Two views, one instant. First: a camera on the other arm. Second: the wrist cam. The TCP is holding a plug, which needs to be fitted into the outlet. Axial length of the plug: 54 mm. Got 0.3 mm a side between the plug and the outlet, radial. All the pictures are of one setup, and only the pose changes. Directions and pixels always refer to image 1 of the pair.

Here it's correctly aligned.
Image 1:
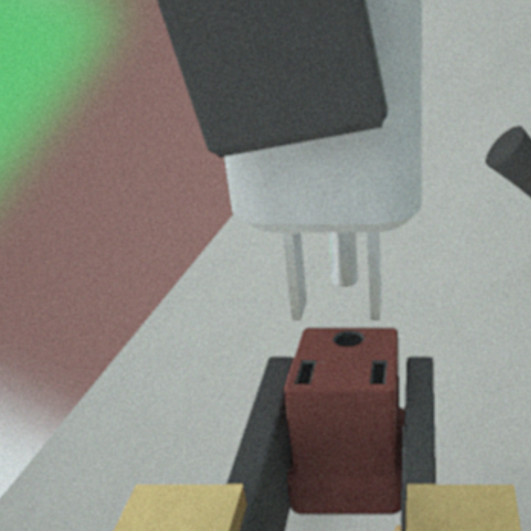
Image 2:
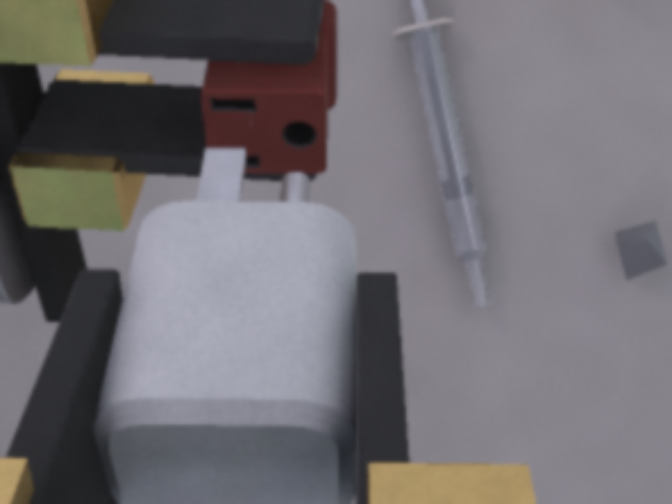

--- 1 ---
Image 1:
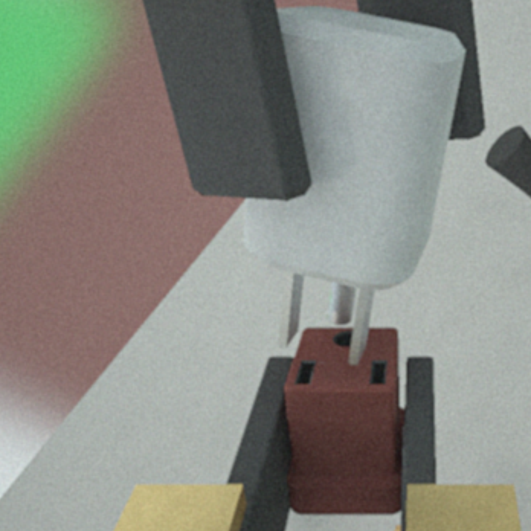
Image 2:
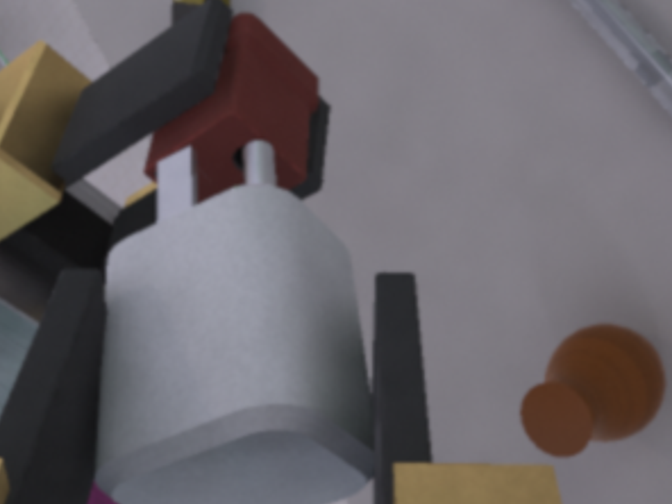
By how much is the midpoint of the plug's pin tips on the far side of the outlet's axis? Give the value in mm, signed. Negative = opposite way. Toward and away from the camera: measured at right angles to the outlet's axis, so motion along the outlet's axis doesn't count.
4.1
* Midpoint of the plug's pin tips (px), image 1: (330, 334)
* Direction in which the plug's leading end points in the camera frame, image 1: [-0.17, 0.88, 0.43]
